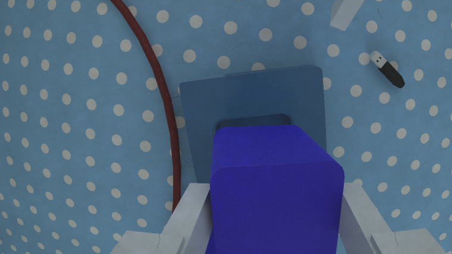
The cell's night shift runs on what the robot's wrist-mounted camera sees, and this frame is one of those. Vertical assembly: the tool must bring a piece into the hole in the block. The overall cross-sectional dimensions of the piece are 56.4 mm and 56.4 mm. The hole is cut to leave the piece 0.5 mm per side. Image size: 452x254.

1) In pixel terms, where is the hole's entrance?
(256,153)

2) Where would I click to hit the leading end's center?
(259,169)

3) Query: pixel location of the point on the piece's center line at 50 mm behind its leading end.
(272,206)

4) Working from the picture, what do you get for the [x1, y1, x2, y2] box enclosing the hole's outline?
[213, 112, 296, 190]

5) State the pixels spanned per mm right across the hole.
1.3

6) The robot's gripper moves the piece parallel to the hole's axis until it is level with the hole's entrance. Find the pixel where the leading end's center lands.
(258,147)

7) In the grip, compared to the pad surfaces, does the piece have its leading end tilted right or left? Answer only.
Left

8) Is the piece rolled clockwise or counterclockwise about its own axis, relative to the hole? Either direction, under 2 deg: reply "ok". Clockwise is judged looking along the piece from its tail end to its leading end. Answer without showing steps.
Clockwise

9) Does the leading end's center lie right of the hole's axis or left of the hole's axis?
Right

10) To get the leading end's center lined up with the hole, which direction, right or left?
Left

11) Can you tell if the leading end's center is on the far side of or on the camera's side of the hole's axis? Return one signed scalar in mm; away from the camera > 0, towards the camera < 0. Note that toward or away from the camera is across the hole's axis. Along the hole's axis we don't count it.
-4.9

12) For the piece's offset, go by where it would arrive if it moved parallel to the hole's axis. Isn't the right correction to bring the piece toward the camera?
No

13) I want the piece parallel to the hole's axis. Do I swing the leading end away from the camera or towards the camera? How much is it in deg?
Towards, 3 deg

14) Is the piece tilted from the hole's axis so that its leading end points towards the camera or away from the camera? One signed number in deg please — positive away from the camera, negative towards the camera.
3
